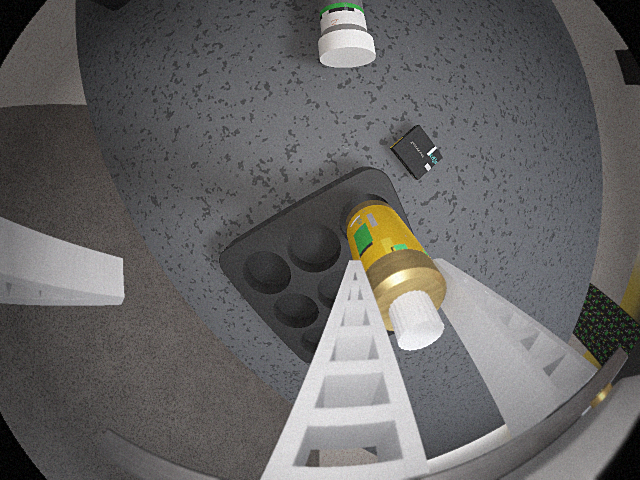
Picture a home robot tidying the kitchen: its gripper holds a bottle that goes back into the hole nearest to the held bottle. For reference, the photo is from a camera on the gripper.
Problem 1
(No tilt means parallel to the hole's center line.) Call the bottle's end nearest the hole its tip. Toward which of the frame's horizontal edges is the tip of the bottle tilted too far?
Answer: Toward the top edge

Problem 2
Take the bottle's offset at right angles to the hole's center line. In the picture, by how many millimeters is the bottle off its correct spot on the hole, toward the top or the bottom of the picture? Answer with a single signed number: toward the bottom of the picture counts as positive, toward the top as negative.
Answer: -1 mm

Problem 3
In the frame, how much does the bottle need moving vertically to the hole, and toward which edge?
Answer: 1 mm, toward the bottom edge

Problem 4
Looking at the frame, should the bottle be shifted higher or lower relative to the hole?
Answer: Lower
